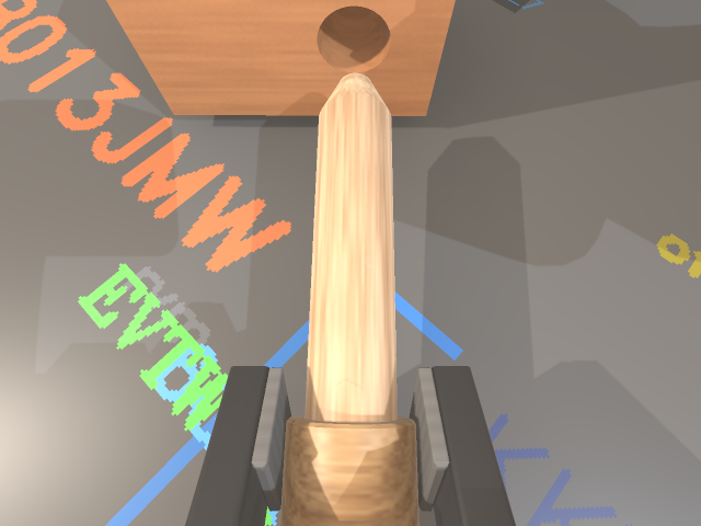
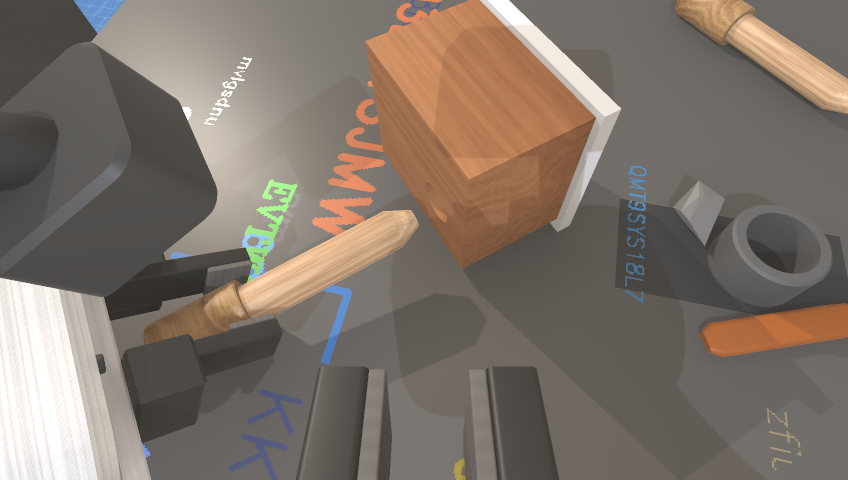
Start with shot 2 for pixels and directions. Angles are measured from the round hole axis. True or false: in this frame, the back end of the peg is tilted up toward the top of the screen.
False
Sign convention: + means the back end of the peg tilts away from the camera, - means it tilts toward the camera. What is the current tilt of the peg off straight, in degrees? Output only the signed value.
+4
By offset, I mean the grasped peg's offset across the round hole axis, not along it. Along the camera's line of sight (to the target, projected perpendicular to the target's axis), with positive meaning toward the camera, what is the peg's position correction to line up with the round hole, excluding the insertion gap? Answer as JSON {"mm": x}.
{"mm": 2}
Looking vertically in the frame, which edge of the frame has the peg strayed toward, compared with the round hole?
The bottom edge
